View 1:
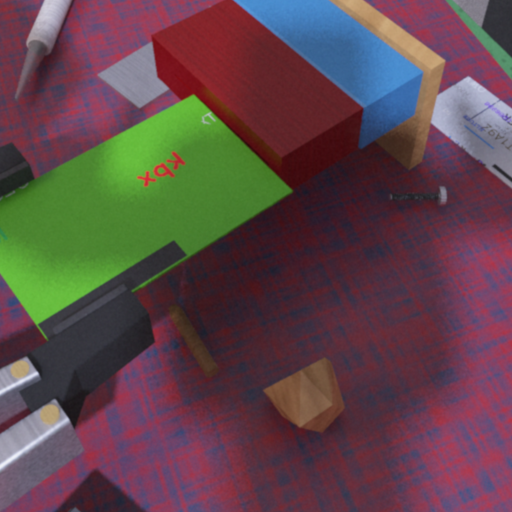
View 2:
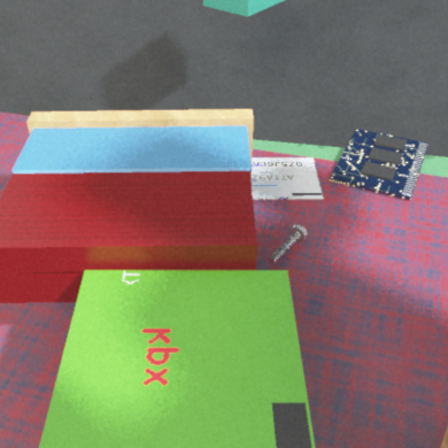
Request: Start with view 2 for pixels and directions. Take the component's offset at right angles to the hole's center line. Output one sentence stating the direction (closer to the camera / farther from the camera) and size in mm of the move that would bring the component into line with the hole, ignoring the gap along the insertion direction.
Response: Move it 4.1 mm farther from the camera.
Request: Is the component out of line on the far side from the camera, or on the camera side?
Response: On the camera side, 4.1 mm.
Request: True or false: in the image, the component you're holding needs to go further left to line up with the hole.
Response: True
